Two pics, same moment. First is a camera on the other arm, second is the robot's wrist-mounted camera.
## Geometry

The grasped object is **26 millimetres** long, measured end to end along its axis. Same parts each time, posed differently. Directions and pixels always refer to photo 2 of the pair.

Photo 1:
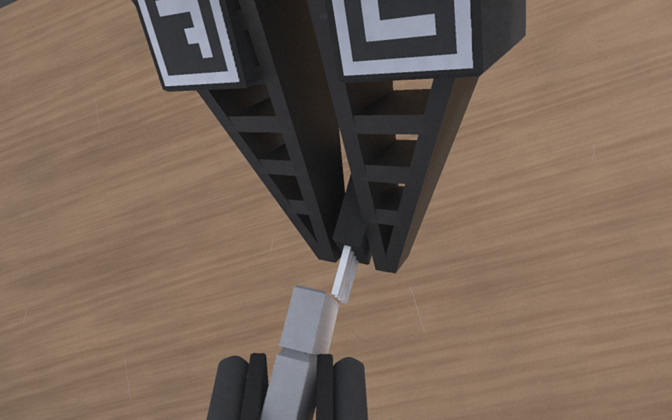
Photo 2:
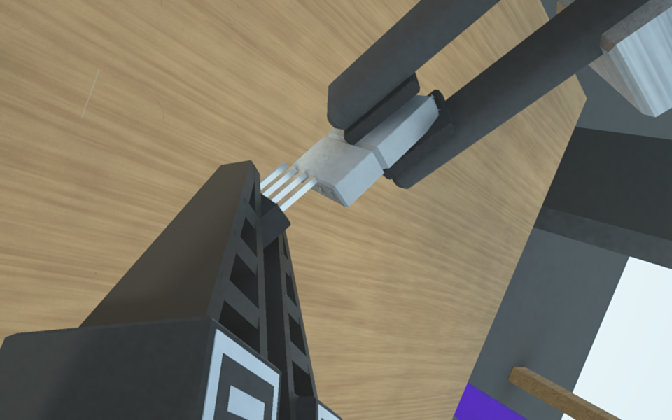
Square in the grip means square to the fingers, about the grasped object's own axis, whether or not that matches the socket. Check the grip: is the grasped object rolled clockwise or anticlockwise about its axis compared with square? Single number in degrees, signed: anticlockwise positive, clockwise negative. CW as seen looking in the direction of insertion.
20
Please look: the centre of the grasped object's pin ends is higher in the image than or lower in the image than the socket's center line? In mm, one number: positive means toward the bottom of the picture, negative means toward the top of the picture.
-3.9
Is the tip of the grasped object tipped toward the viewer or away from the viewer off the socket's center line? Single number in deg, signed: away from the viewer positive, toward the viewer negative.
1
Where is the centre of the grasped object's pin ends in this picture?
[299, 171]

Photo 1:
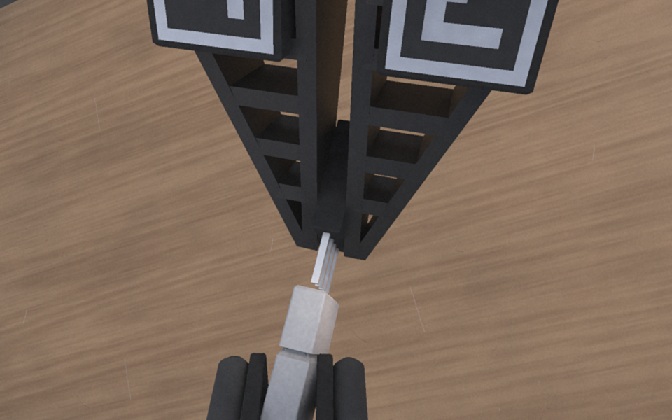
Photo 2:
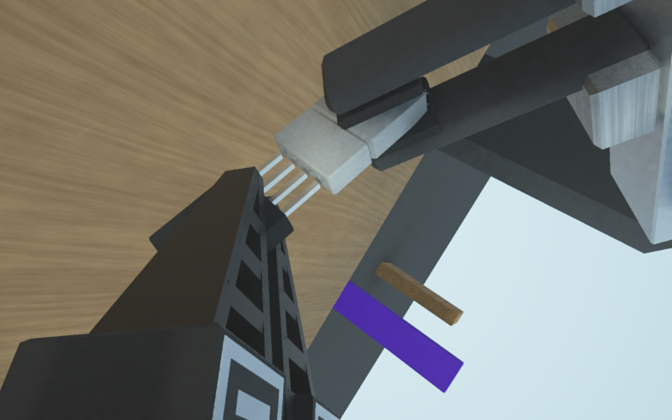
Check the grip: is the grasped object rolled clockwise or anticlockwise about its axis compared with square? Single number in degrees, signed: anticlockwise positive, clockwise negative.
0
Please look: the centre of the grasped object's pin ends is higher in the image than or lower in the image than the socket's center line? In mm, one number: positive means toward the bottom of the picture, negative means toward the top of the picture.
0.0
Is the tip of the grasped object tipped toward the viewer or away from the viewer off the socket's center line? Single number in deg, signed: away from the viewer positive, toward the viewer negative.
0
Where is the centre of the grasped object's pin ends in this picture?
[298, 169]

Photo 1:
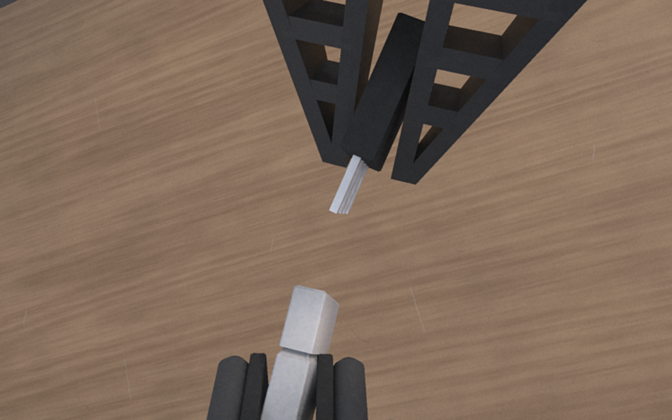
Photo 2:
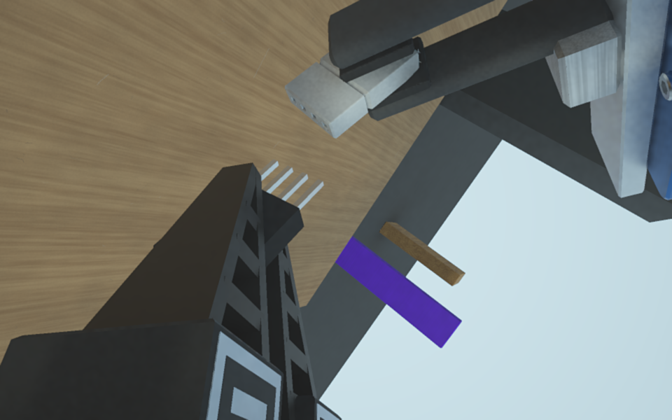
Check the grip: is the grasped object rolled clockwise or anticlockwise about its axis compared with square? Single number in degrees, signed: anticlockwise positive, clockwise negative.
-1
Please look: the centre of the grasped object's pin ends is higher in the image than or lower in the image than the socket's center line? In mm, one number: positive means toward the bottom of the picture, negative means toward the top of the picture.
7.3
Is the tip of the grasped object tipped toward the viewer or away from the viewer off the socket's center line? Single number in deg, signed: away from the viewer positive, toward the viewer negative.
20
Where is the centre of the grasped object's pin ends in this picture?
[297, 171]

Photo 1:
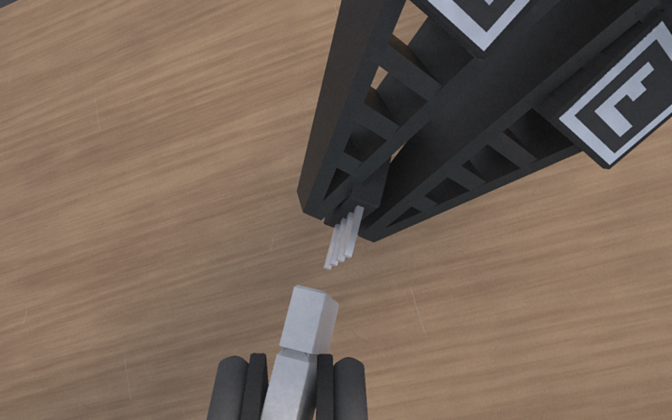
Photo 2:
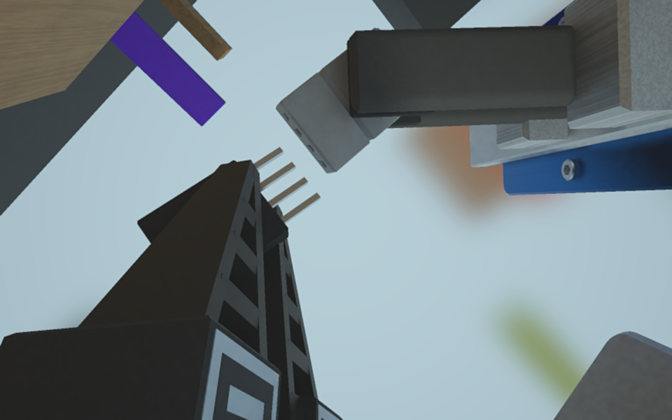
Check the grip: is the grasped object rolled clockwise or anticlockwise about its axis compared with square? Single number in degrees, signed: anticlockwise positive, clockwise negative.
-23
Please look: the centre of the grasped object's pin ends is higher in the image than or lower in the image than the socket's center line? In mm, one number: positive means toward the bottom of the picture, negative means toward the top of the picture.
3.8
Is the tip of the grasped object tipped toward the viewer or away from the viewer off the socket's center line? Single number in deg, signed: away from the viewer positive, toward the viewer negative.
1
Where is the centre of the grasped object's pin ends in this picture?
[299, 172]
